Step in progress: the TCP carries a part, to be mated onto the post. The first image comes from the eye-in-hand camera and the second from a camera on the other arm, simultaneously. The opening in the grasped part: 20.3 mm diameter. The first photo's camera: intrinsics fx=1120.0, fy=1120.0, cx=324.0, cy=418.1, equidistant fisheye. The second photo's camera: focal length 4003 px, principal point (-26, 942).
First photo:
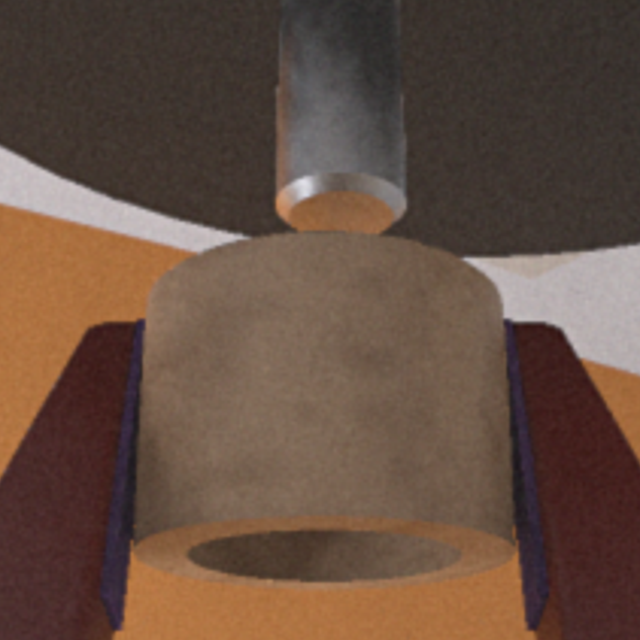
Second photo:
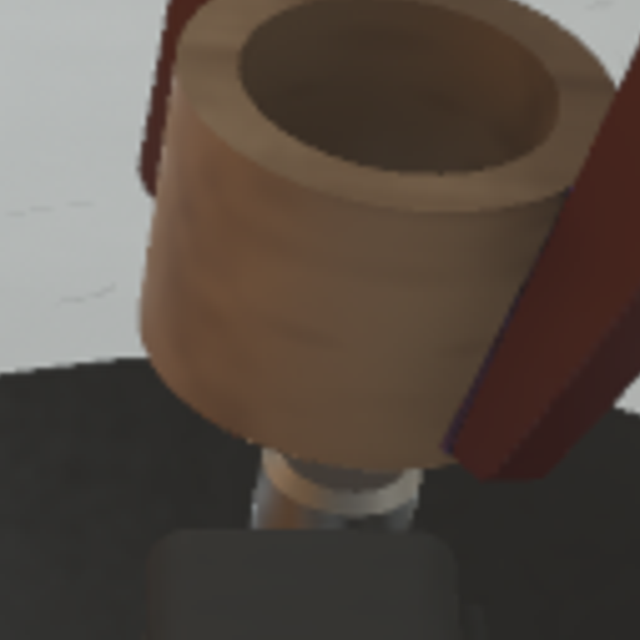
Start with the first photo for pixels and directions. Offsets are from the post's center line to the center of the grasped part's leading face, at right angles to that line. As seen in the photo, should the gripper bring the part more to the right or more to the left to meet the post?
It should bring it more to the right.
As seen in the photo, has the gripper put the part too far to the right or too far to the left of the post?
It has put it too far to the left.
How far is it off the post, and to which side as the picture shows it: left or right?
1.3 mm to the left
